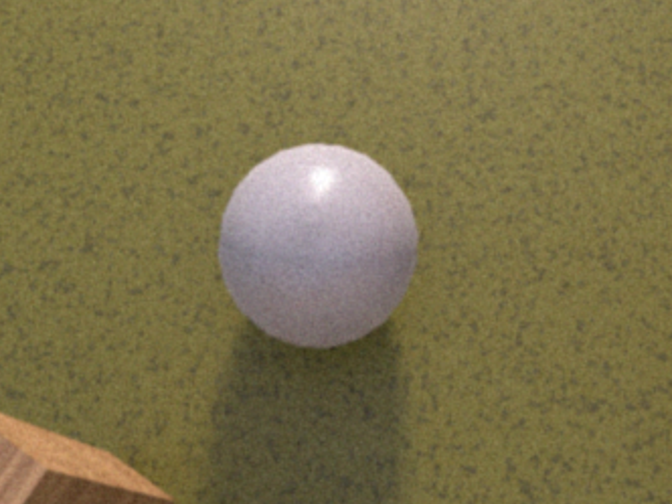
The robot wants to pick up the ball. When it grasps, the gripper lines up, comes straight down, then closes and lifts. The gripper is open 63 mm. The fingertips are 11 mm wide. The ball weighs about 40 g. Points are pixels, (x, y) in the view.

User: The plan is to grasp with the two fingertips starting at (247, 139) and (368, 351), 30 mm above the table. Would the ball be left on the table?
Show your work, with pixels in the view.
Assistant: Way in: clear.
The fingers overlap it by 20 mm from their tips.
Width at the pads: 48 mm
Once gripped, the pads press on it about 10° from head-on.
Weight: about 40 g
Center of mass: (318, 244), 3 mm horizontally from the middle of where it's gripped
The pads can hold that.
Answer: No.
